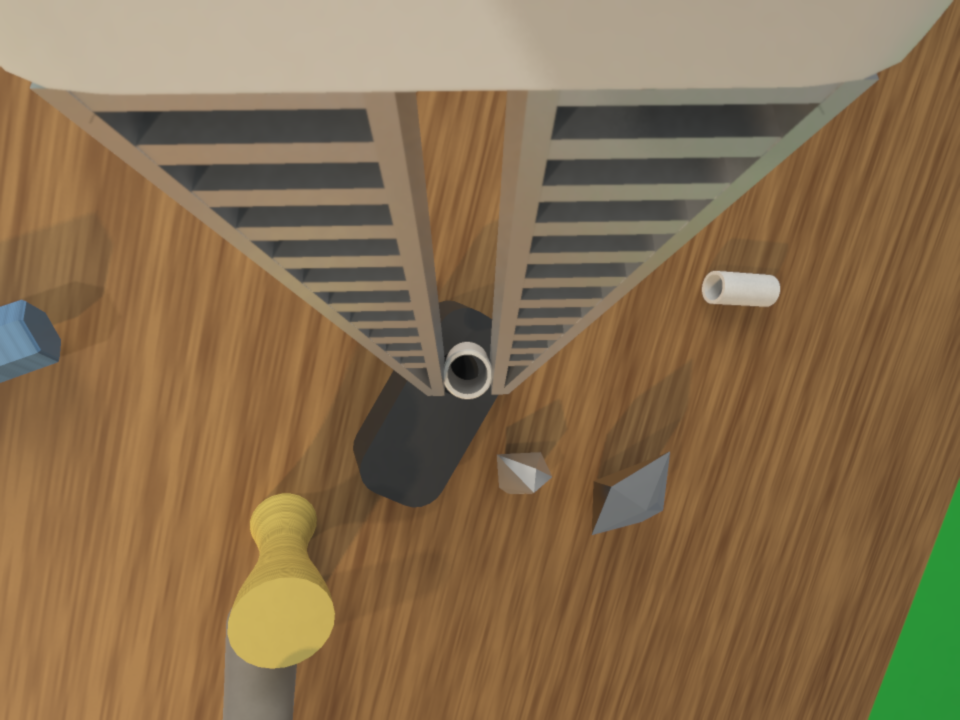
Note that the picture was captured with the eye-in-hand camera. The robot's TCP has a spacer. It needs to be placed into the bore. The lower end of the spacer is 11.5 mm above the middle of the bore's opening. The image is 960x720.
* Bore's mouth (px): (457, 373)
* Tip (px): (467, 363)
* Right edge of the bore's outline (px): (478, 371)
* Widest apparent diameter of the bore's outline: 45 px
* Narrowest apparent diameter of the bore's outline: 42 px
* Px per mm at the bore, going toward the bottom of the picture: 2.8
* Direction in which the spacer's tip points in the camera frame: [-0.02, -0.10, 0.99]
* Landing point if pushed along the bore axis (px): (457, 356)

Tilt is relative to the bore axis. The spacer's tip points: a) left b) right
b

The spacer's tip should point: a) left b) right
a

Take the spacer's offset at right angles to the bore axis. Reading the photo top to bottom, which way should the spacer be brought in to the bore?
Toward the bottom

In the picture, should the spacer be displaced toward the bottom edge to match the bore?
Yes

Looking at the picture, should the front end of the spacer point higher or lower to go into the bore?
higher
